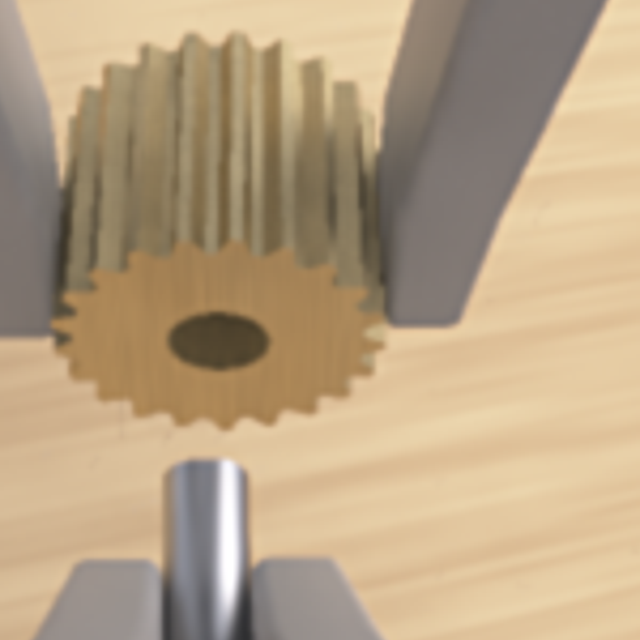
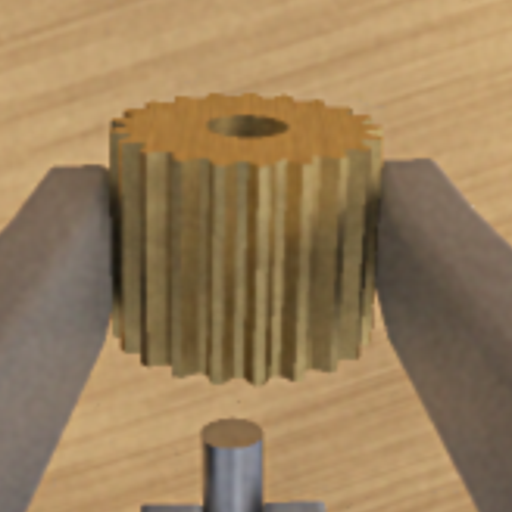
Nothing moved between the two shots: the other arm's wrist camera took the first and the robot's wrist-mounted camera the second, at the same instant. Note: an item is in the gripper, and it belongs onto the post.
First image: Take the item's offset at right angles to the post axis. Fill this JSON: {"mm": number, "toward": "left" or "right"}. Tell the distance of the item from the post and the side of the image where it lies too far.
{"mm": 1.3, "toward": "right"}
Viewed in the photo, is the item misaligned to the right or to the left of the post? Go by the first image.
Right
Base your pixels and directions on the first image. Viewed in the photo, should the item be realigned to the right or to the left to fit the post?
Left
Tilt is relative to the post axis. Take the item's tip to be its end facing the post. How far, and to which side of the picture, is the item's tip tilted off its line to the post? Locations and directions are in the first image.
2° to the left
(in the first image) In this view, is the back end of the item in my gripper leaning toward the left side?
No
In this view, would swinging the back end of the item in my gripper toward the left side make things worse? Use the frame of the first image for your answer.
No
